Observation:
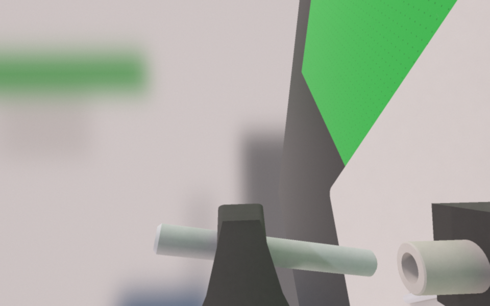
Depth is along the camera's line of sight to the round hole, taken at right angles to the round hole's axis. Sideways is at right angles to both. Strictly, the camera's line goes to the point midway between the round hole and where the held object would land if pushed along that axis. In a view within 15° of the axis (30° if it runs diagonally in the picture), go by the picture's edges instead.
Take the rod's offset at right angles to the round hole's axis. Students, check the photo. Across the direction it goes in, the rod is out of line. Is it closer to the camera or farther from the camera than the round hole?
Closer

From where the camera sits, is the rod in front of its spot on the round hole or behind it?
in front

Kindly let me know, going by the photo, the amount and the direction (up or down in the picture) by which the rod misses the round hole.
Up, 1.6 mm

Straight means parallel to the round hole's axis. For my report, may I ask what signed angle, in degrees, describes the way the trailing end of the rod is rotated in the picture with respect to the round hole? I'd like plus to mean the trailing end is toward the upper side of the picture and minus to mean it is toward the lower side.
+7°

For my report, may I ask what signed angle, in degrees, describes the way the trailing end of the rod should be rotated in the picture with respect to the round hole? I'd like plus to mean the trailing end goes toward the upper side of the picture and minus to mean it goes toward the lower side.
-7°

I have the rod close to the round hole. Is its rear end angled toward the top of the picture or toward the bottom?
Top

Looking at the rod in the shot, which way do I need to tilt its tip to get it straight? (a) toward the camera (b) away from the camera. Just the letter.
a

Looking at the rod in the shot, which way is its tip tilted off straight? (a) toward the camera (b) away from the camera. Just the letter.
b
